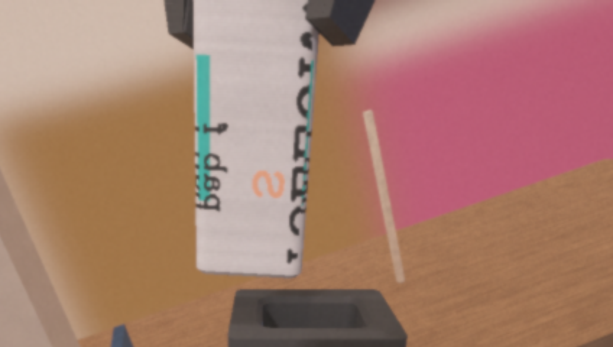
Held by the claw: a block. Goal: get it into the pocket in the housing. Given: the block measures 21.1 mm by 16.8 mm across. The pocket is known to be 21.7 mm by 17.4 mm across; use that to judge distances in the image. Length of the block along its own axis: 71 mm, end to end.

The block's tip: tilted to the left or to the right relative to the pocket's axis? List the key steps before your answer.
Tip at (250, 265)
30 mm back along its center line: (255, 111)
If it were straight, that would be at (248, 110)
The difference has a component of 7.2 px to the right
At about 5.31 px/mm, that's 7.2 / 5.31 = 1.4 mm
Its tail end leans asin(1.4 / 30) = 3° that way, so its tip points to the left
=> Left
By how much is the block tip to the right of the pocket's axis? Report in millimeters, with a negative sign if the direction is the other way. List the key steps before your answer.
Tip at (250, 265), pocket at (312, 310)
Gap along the axis ≈ 9.9 mm
Pushed straight in, it lands at (251, 309)
Its miss has a component of 60.8 px to the left
Scale that way ≈ 4.59 px/mm
Offset = 60.8 / 4.59 = 13.2 mm
=> -13.2
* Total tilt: 3 degrees
